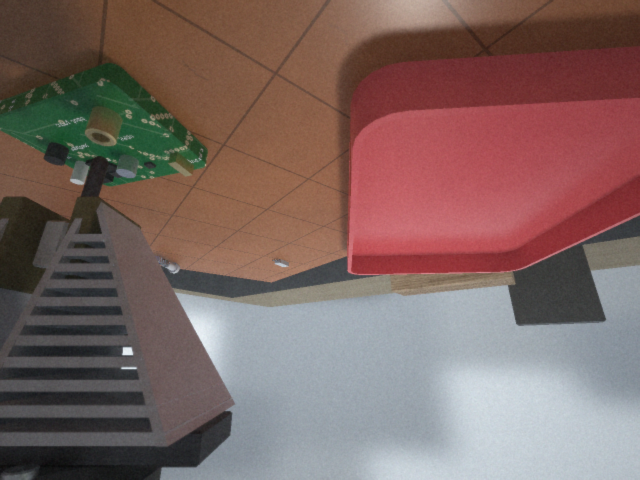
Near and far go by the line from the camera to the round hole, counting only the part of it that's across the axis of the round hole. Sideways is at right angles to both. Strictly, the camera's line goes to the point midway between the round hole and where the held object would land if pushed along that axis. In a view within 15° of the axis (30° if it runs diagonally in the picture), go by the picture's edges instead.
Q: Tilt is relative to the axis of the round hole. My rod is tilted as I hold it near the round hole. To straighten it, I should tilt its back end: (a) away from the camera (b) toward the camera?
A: b
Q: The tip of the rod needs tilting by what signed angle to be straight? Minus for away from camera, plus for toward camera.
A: -10°
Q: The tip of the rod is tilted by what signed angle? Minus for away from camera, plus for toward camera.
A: +10°
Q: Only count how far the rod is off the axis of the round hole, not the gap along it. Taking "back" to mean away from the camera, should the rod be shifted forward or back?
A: forward
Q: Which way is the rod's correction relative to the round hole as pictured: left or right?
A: Left
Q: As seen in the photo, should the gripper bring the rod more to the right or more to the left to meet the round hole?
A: It should bring it more to the left.
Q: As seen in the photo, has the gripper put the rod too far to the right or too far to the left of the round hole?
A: It has put it too far to the right.
